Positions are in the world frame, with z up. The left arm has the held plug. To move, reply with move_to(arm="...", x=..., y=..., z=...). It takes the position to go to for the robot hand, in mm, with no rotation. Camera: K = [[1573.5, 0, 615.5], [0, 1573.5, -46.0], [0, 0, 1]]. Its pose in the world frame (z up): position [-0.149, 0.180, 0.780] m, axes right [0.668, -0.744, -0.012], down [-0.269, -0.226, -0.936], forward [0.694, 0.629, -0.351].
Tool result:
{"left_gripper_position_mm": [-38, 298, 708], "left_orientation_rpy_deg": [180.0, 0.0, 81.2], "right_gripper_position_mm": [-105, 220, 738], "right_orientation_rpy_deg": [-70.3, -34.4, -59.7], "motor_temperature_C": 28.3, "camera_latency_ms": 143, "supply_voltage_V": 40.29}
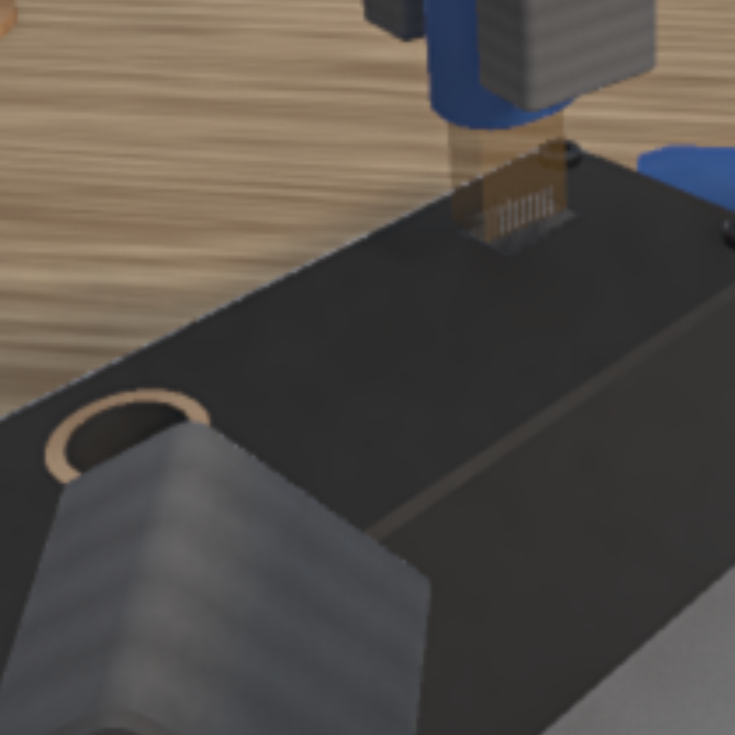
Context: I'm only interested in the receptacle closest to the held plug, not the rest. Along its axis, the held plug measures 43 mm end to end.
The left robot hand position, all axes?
[-38, 298, 708]
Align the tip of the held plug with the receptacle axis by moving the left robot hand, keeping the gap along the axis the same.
move_to(arm="left", x=-30, y=305, z=708)
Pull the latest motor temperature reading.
28.3 C
